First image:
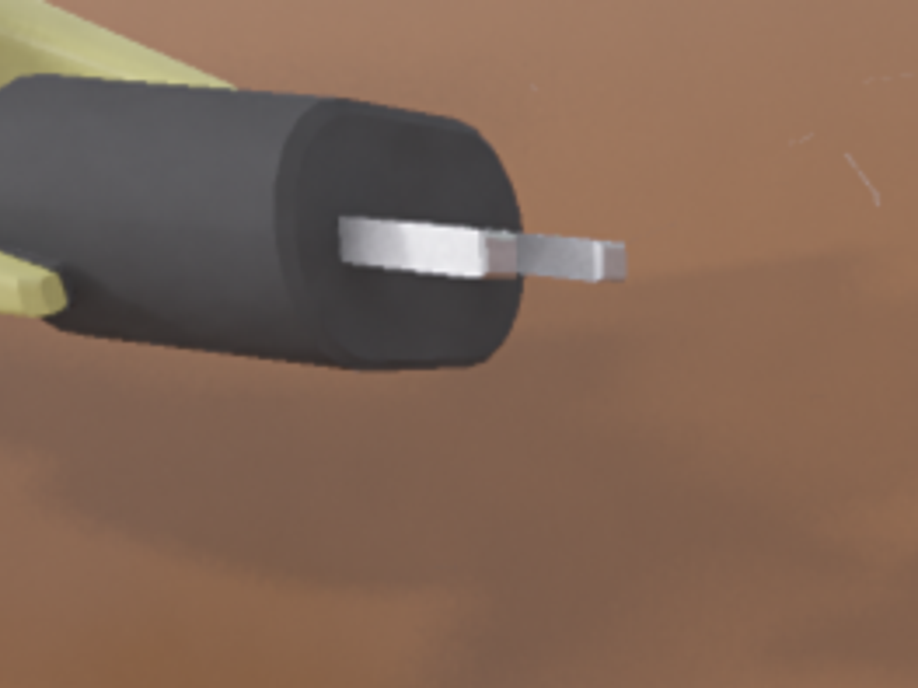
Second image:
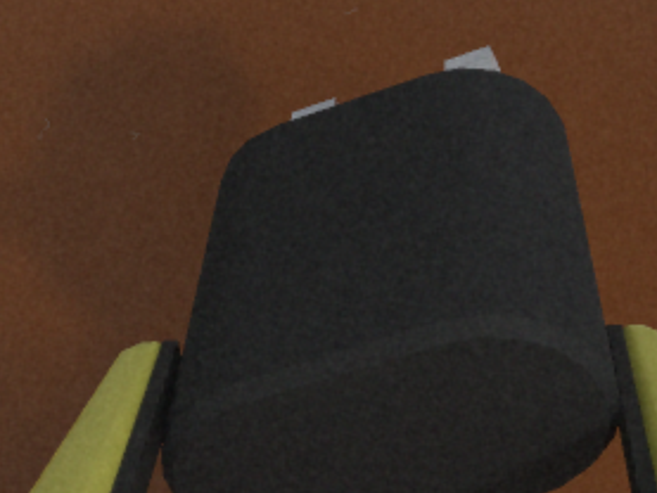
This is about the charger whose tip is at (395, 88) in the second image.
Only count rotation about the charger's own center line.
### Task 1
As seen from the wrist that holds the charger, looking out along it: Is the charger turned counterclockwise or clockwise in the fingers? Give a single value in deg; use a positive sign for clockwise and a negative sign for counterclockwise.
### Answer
-19

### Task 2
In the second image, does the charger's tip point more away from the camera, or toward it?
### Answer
Away

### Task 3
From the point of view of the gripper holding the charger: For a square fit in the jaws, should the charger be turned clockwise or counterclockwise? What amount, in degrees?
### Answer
19° clockwise

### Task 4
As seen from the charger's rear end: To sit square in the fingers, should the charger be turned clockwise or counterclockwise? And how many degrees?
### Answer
19° clockwise

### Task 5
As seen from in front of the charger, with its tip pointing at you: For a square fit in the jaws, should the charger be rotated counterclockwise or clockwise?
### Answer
Counterclockwise
